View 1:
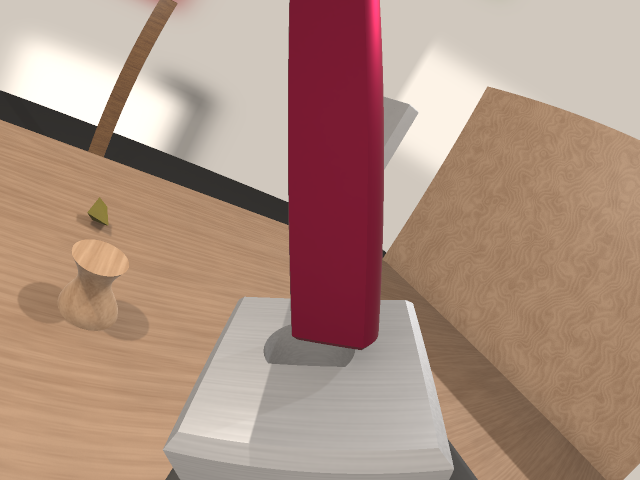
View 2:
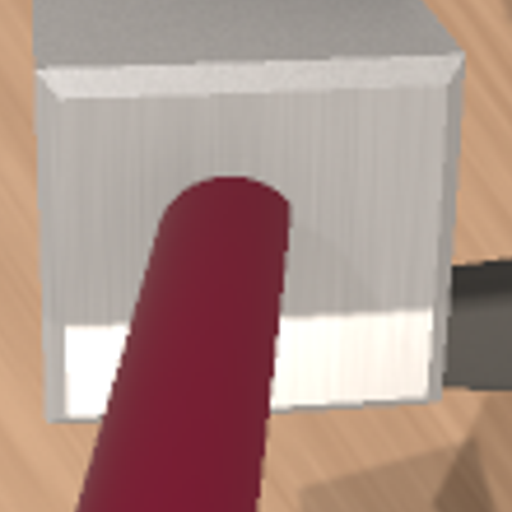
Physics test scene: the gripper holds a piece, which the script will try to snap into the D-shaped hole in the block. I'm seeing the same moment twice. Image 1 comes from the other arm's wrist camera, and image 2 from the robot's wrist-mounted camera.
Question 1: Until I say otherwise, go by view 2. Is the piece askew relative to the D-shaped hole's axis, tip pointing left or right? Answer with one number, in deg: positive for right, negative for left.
+11
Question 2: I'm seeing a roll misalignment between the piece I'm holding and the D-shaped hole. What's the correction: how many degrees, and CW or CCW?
17° CCW
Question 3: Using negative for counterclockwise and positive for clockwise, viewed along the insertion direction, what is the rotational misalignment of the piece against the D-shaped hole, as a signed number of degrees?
+17°
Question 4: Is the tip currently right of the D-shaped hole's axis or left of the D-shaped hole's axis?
right
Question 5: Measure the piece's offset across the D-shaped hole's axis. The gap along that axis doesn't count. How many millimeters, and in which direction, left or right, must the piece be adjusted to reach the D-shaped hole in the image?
1.1 mm, left
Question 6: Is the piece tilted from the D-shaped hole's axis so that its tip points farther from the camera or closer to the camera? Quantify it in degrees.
3° farther
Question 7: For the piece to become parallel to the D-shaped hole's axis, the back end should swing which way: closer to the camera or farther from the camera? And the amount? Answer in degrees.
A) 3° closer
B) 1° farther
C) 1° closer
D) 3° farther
D
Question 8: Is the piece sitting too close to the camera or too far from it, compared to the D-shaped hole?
Too close
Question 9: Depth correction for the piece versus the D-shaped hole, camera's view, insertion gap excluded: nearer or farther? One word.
farther
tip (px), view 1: [334, 336]
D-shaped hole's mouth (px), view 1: [309, 347]
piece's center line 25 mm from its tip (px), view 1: [336, 178]
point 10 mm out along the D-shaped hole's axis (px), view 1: [306, 296]
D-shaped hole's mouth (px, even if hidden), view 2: [228, 271]
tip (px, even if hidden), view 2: [232, 241]
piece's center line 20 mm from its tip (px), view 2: [213, 344]
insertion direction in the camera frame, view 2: [-0.04, -0.26, 0.96]
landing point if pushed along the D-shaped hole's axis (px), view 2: [229, 230]
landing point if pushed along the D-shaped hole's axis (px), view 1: [334, 348]
